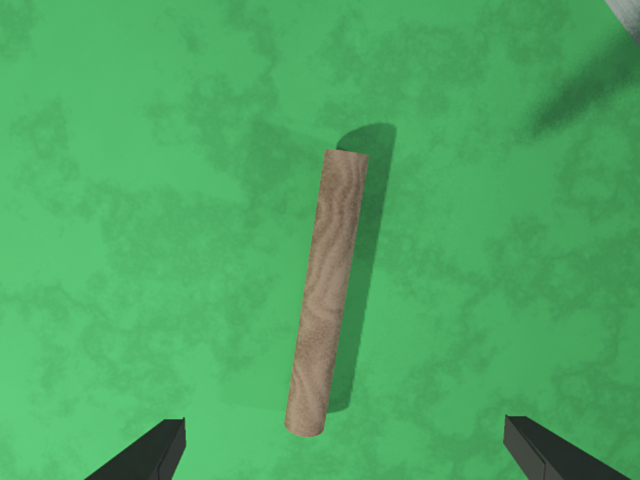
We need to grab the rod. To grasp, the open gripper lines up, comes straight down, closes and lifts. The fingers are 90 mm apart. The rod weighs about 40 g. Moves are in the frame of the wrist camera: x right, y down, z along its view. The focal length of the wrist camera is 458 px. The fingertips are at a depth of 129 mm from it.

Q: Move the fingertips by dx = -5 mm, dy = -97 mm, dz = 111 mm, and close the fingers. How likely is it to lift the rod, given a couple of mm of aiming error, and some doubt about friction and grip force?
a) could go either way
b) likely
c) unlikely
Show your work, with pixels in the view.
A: Open fingertips: [238, 156] and [409, 157]
Their height above the table: 12 mm
Way in: clear.
The fingers overlap it by 11 mm from their tips.
Width at the pads: 24 mm
Once gripped, the pads press on it head-on.
Weight: about 40 g
Center of mass: [324, 295], 77 mm horizontally from the middle of where it's gripped
The pads can hold that.
Answer: b
